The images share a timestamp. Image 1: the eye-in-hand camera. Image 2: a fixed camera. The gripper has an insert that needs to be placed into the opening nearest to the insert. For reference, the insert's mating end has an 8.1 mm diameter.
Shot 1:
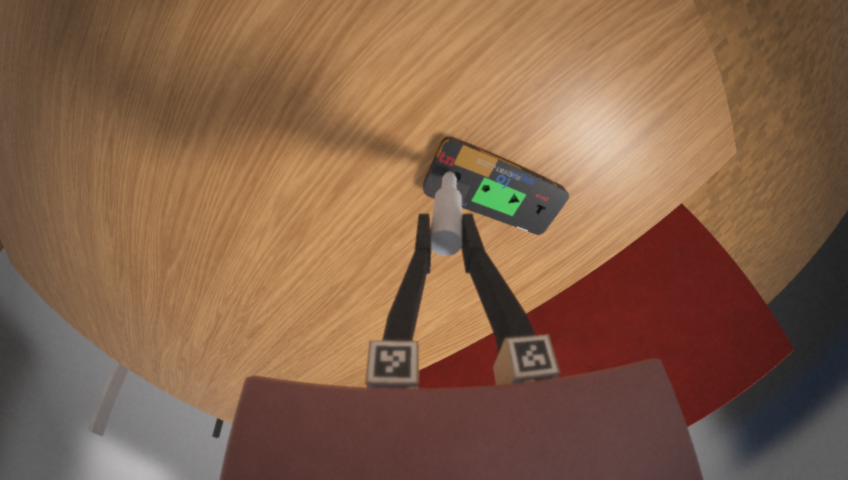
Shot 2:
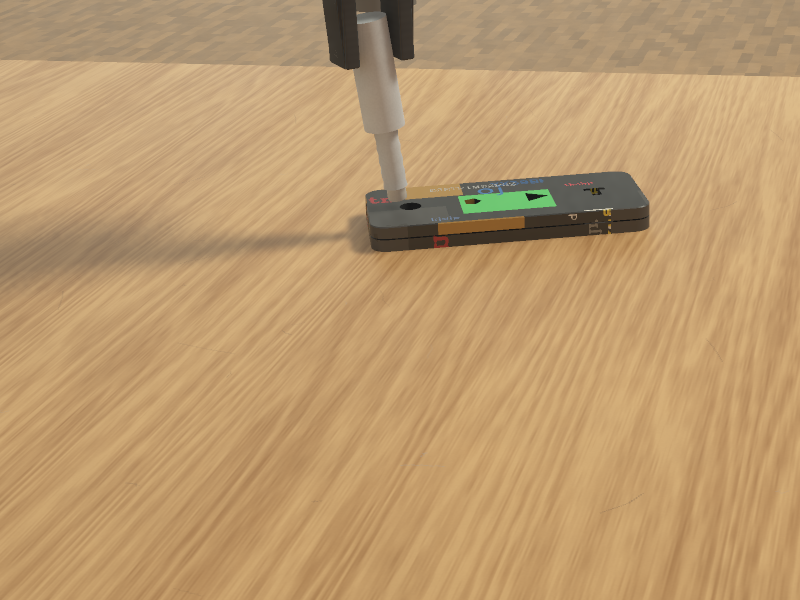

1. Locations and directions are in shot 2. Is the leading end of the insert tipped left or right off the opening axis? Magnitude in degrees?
Right, 6°
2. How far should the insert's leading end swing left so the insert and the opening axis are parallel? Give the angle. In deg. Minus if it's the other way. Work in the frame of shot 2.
6
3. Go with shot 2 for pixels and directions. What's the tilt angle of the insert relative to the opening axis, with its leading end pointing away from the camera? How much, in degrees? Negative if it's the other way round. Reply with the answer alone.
2
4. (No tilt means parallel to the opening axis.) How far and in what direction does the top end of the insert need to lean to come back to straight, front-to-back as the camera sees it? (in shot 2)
2° away from the camera
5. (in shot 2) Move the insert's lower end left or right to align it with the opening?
Right
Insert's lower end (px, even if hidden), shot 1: (449, 176)
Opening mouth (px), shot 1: (455, 176)
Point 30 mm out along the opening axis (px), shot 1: (459, 197)
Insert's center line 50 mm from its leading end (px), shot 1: (447, 213)
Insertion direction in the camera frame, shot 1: [-0.02, -0.63, 0.78]
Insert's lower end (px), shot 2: (397, 198)
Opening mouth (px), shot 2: (410, 206)
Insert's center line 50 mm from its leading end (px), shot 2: (377, 85)
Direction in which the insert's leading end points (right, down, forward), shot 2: [0.17, 0.89, 0.42]
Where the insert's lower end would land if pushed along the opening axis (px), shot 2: (398, 206)
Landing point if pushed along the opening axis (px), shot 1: (449, 174)
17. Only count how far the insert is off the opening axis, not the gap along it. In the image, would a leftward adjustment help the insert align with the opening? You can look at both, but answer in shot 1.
No
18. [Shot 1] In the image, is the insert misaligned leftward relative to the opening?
Yes
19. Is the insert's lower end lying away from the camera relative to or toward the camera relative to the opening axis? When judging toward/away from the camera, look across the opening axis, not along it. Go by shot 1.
Toward
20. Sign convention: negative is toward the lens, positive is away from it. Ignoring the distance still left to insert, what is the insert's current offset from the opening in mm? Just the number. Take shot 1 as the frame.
-3.3
